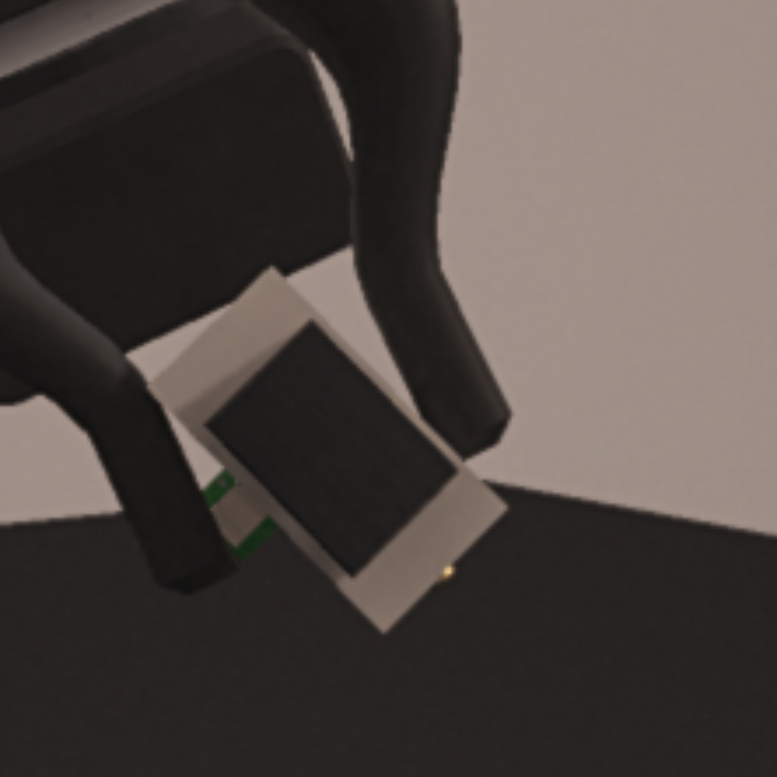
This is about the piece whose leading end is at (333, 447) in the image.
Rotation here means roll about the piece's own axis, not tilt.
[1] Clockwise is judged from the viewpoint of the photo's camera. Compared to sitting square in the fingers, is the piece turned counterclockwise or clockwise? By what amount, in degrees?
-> 18.8° counterclockwise
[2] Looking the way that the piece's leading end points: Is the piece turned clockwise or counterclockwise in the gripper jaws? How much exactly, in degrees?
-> 18.8° clockwise
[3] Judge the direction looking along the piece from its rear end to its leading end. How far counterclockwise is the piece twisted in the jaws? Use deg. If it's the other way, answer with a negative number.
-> -18.8
